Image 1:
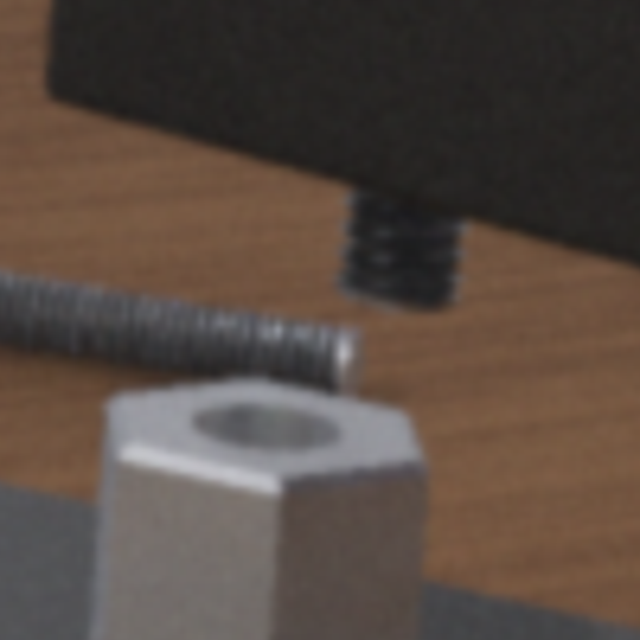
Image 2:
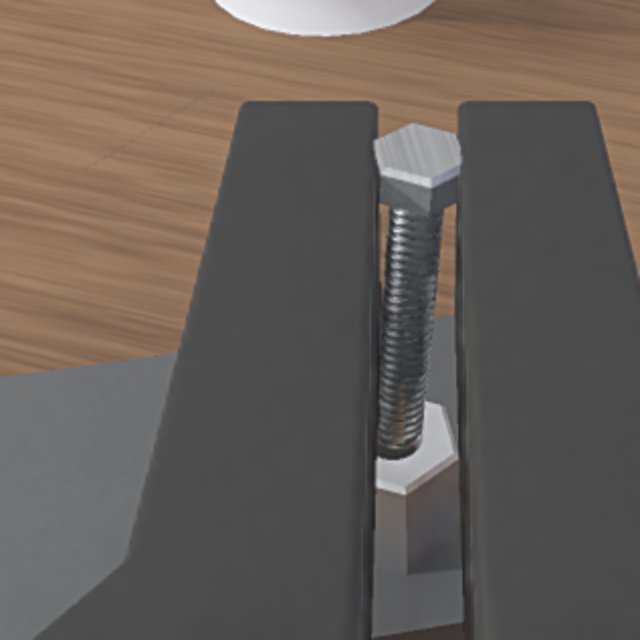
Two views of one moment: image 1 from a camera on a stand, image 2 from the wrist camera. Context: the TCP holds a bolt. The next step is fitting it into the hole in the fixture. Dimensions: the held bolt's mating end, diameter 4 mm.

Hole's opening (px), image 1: [266, 427]
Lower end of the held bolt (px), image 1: [396, 298]
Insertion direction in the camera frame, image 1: [-0.05, 0.98, 0.17]
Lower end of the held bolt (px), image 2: [397, 431]
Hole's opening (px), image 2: [393, 437]
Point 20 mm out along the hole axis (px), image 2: [391, 244]
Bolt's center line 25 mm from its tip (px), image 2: [419, 171]
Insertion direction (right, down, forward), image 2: [0.00, 0.88, 0.48]
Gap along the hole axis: 0.51 cm
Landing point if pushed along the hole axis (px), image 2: [397, 478]
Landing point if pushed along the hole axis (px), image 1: [384, 457]
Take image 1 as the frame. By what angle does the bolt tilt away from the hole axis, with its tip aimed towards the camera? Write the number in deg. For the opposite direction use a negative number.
3
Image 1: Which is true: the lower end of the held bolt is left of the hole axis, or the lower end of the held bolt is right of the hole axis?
Right
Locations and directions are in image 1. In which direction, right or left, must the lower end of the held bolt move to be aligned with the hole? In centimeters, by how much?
Left, 0.37 cm
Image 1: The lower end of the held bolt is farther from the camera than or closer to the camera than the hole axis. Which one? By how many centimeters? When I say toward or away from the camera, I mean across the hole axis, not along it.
Closer, 0.21 cm
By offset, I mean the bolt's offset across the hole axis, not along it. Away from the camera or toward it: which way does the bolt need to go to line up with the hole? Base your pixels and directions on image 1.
away
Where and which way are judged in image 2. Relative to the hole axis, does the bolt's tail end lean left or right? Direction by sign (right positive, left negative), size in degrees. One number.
4
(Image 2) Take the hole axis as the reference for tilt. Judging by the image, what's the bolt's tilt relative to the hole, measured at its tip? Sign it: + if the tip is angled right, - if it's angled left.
-4°
